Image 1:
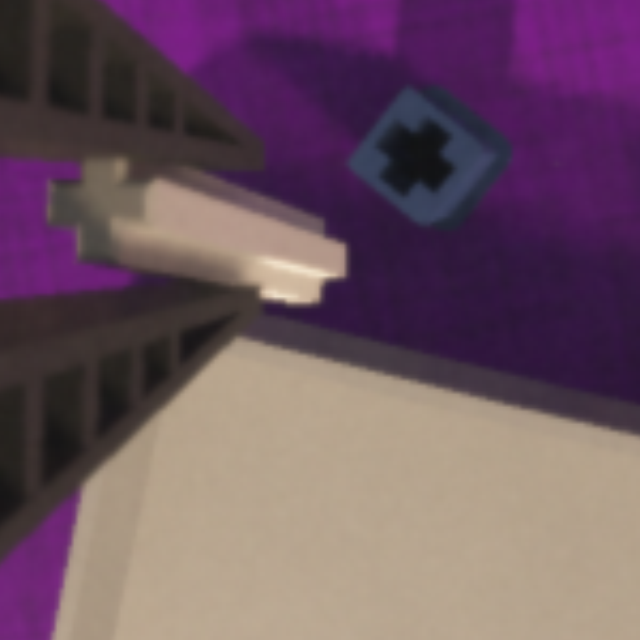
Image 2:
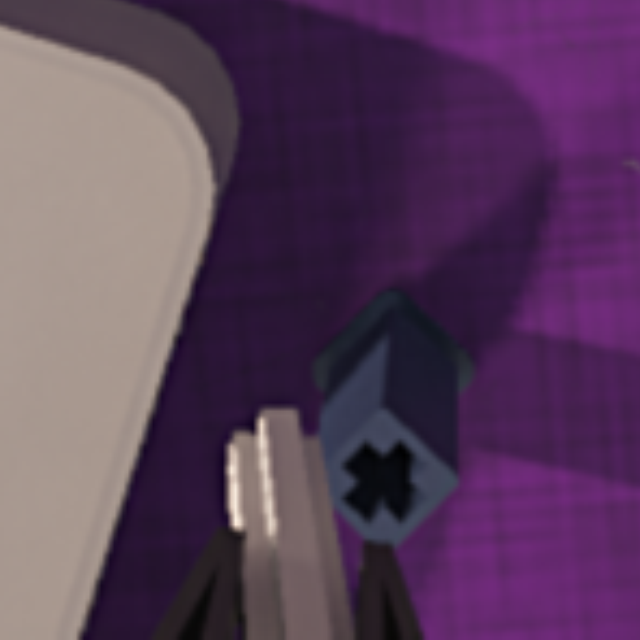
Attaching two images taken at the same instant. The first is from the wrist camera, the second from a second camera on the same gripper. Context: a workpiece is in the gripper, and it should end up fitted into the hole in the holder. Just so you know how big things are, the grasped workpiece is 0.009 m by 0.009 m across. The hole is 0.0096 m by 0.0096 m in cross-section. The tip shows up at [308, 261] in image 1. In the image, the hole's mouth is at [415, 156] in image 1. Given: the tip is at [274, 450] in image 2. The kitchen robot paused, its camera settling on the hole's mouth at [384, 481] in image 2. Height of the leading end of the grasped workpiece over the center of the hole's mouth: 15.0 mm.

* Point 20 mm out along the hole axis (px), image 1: [391, 154]
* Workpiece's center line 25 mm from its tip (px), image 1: [232, 239]
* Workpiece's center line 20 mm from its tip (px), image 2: [285, 540]
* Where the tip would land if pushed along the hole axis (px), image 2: [288, 384]
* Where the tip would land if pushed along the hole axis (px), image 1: [333, 253]
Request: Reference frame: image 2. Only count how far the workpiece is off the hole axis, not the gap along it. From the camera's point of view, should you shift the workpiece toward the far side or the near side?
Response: The far side
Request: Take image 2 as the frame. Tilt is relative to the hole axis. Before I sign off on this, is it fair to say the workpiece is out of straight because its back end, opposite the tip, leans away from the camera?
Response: No
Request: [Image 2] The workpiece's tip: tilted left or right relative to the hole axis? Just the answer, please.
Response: Left
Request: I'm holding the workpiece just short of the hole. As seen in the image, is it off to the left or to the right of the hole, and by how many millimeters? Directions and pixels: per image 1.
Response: To the left, 10 mm
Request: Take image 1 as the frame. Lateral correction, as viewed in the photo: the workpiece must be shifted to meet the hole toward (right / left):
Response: Right
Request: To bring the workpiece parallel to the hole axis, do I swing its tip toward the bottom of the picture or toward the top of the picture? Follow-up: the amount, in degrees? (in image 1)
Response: 8 degrees up
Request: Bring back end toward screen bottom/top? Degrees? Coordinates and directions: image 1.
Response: Toward screen bottom, 8°
